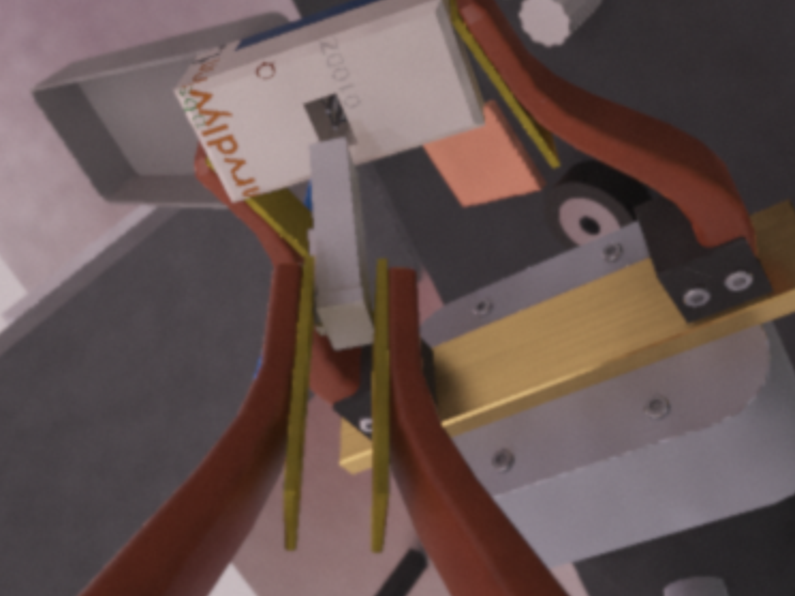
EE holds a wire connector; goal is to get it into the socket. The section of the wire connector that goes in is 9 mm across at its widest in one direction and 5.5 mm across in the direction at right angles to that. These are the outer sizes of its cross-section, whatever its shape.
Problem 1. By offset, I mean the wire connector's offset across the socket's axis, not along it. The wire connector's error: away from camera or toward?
Away from the camera.
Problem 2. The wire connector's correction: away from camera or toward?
Toward the camera.
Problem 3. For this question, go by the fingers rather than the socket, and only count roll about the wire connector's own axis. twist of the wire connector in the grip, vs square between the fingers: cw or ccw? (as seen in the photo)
ccw
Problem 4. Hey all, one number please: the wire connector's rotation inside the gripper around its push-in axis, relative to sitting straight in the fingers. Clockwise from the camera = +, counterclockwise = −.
-14°
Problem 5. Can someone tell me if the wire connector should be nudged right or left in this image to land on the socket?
It should be nudged left.
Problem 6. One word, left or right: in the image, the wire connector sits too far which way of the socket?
right
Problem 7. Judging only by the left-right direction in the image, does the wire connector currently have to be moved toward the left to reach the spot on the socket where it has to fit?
Yes
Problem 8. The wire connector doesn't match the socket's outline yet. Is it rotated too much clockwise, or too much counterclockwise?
It's rotated too much clockwise.
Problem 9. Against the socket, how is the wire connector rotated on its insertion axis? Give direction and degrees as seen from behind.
Clockwise 10°
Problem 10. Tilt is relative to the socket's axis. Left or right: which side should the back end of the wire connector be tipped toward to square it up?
Left
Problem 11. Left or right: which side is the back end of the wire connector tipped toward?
Right
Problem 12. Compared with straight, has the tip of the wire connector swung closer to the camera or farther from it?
closer
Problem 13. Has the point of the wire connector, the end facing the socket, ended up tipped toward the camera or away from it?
Toward the camera
